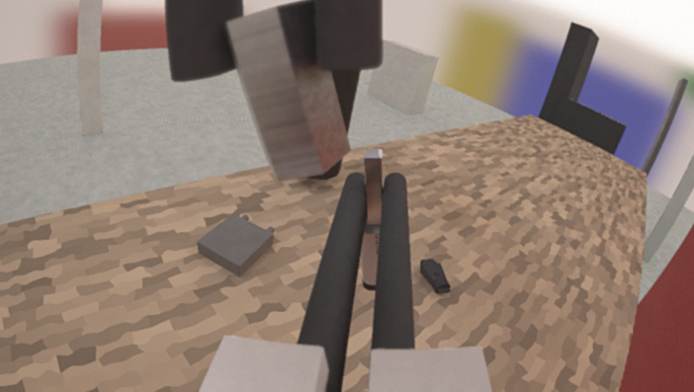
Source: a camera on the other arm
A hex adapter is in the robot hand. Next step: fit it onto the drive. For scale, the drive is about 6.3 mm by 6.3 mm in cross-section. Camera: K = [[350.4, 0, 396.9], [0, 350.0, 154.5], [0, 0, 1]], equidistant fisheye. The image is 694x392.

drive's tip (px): [373, 151]
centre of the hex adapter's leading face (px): [309, 159]
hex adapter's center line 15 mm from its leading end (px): [283, 77]
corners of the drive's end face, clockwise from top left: [366, 147], [380, 147], [380, 154], [365, 154]
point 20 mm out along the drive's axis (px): [371, 97]
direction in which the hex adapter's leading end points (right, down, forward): [0.18, 0.88, 0.44]
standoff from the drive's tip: 28 mm
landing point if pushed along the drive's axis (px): [326, 271]
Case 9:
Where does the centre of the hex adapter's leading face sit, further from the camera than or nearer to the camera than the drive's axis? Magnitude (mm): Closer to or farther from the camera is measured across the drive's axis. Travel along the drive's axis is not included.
nearer, 57 mm
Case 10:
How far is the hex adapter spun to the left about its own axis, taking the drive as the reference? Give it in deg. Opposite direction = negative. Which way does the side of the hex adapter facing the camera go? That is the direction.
-1.5
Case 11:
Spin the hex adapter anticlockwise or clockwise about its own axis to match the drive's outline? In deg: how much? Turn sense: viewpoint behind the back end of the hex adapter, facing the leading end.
clockwise, 1.5 degrees
